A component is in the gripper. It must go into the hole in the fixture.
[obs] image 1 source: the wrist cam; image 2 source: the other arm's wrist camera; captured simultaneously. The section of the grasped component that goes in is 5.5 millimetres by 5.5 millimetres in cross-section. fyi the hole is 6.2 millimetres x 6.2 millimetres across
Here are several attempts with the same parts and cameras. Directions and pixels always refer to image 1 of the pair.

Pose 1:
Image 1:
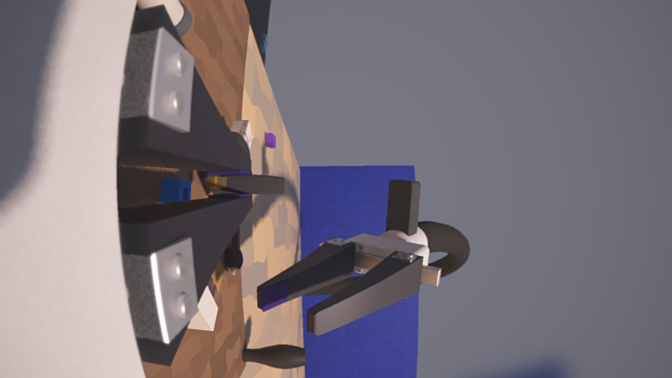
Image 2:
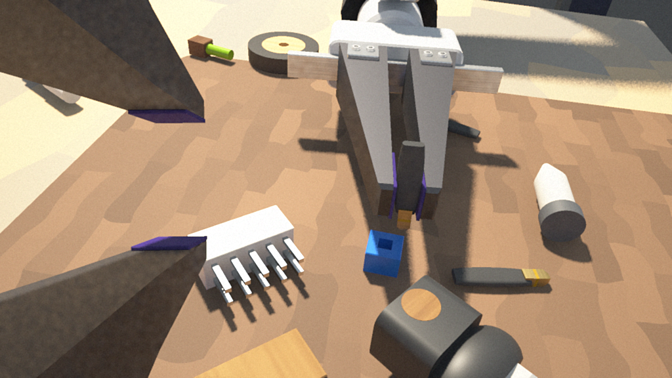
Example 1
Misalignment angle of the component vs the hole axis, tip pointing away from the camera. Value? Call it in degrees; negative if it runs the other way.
-2
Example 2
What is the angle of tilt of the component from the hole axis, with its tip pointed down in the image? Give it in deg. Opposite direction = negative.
-3
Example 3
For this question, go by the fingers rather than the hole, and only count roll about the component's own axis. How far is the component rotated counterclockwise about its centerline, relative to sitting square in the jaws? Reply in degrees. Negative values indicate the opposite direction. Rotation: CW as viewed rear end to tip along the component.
-7

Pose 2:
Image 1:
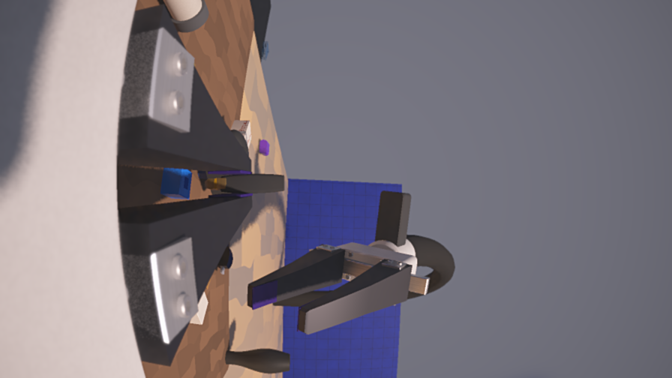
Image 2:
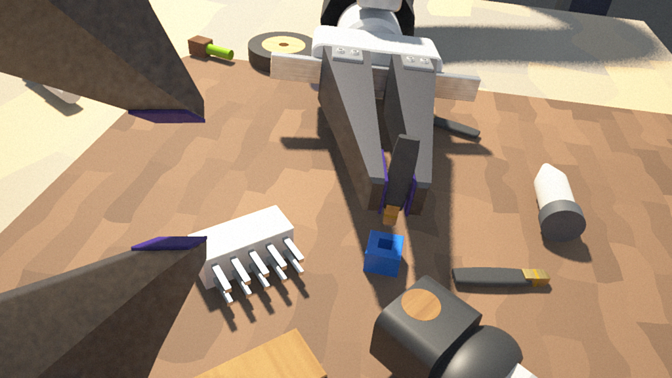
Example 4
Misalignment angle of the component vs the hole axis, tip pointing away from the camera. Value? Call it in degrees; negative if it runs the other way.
3
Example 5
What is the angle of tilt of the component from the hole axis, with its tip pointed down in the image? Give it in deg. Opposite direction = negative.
3
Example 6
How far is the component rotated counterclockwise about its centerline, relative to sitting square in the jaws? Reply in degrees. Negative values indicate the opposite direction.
-8

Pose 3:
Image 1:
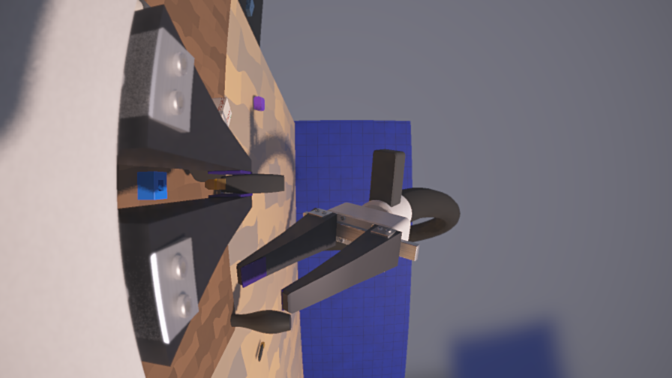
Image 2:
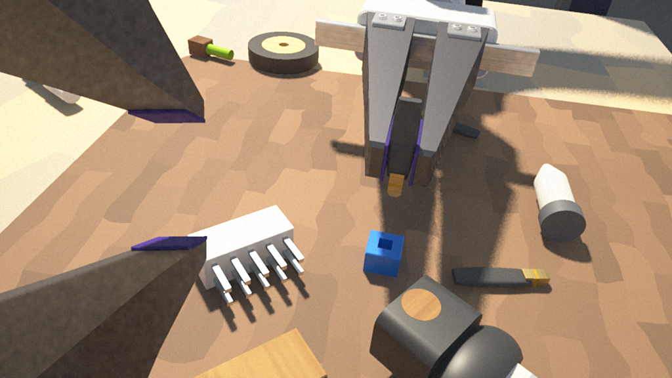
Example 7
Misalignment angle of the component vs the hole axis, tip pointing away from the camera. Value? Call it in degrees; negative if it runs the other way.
0
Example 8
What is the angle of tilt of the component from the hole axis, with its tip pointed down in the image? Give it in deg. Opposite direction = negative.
0
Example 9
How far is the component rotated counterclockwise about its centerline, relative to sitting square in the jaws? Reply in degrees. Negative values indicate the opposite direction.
0

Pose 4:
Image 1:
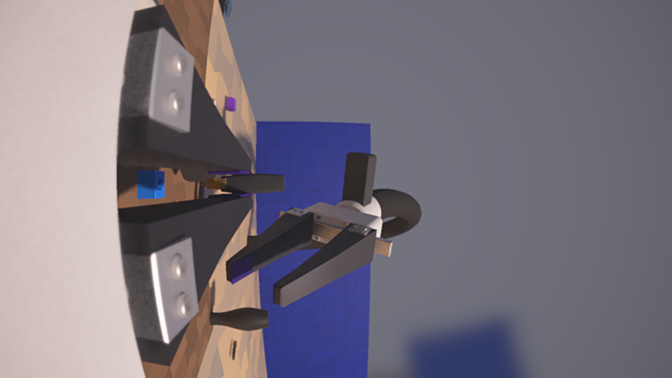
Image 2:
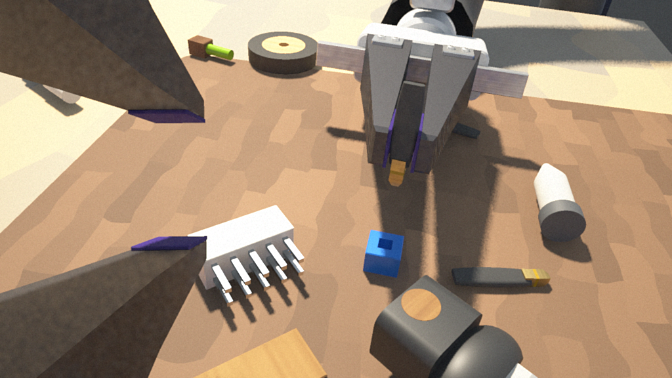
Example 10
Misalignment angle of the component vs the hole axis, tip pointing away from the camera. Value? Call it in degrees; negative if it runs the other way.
8
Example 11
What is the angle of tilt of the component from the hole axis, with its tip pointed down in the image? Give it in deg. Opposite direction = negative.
1
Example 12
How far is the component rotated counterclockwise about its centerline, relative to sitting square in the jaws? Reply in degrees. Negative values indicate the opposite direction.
-5
